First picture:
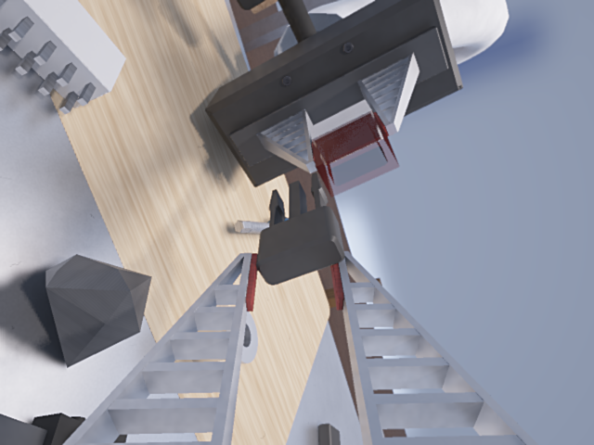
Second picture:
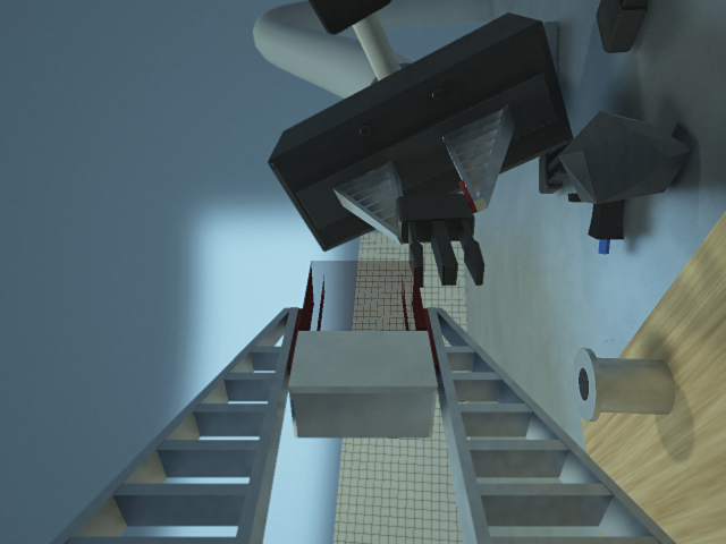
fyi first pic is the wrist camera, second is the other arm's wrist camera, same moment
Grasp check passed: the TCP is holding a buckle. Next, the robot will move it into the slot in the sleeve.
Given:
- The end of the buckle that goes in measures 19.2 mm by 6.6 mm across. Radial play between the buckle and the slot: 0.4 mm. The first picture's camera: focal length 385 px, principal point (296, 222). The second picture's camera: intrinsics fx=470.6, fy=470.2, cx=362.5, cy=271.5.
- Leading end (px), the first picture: (297, 189)
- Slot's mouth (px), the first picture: (357, 166)
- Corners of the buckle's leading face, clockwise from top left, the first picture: (271, 190), (316, 172), (323, 187), (279, 205)
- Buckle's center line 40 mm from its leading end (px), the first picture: (300, 257)
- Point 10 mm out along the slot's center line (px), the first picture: (362, 179)
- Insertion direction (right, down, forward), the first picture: [-0.02, -0.53, 0.85]
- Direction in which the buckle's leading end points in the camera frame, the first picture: [-0.02, -0.53, 0.85]
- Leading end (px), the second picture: (450, 276)
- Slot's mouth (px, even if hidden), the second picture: (362, 283)
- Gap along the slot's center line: 0.2 mm
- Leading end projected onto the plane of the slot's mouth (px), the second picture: (450, 276)
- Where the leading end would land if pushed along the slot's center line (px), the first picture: (297, 188)
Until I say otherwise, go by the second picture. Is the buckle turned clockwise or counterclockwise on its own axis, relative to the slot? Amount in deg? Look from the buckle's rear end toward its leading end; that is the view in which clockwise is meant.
Clockwise, 3°
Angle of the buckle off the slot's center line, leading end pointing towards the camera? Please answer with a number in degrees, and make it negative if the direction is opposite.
0
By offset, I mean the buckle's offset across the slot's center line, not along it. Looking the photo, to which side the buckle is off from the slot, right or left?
Right
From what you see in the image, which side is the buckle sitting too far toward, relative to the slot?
The right
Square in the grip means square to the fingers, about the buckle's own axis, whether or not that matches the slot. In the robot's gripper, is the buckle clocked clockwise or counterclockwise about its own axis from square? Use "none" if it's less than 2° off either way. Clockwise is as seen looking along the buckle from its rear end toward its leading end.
Counterclockwise
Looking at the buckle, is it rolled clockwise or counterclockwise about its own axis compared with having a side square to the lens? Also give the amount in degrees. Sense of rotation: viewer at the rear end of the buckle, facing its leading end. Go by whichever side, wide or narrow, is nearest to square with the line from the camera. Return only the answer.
Counterclockwise, 16°
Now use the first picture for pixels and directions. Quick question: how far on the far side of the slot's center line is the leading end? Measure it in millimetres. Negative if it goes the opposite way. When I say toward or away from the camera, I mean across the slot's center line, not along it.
3.8
